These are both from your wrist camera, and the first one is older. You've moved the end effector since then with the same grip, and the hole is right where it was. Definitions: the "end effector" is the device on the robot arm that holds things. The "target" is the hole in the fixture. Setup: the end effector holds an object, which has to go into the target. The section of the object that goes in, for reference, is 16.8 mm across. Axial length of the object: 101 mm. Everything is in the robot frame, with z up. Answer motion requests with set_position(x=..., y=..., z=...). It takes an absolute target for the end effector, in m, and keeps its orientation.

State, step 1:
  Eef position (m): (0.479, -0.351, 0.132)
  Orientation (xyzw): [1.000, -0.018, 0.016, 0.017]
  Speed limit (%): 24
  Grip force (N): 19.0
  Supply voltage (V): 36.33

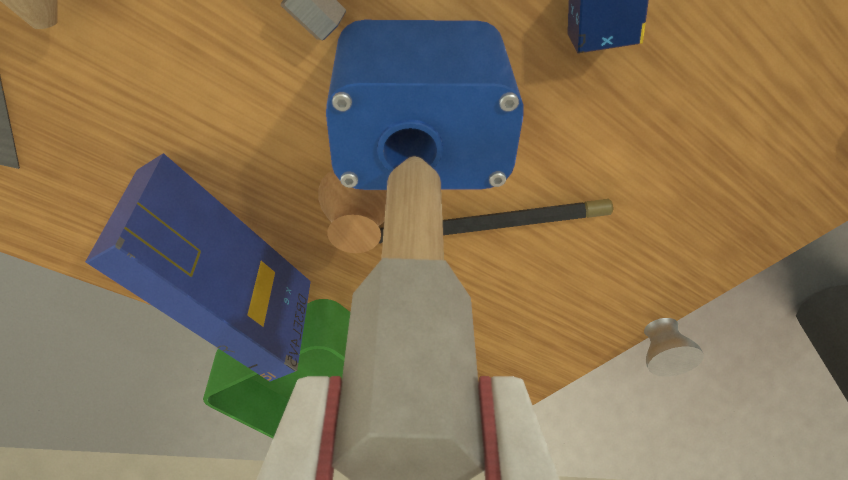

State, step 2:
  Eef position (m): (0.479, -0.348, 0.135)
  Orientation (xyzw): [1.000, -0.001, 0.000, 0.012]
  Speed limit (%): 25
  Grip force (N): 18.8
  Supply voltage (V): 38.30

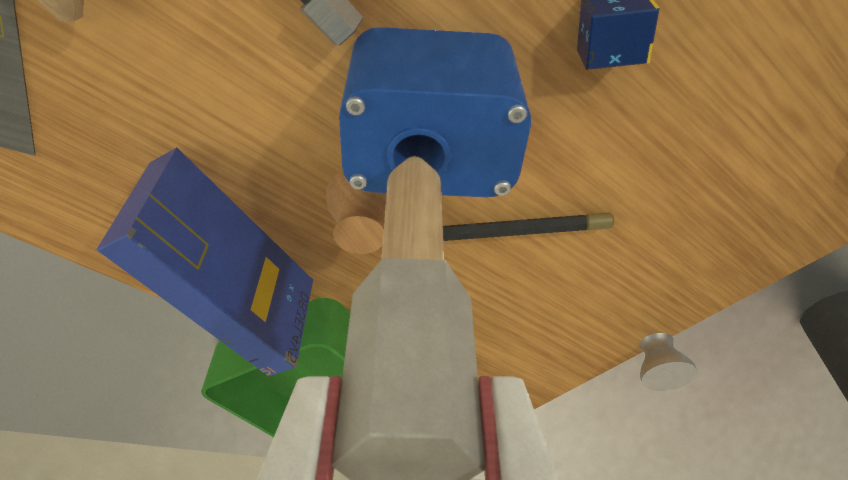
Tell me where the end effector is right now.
(0.479, -0.348, 0.135)

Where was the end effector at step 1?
(0.479, -0.351, 0.132)

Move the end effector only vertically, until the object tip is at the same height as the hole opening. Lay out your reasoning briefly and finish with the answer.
Now at (0.479, -0.348, 0.135)
Move by (0.000, 0.000, -0.004)
x: 0.479 + 0.000 = 0.479
y: -0.348 + 0.000 = -0.348
z: 0.135 - 0.004 = 0.131
Answer: set_position(x=0.479, y=-0.348, z=0.131)

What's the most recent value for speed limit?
25%
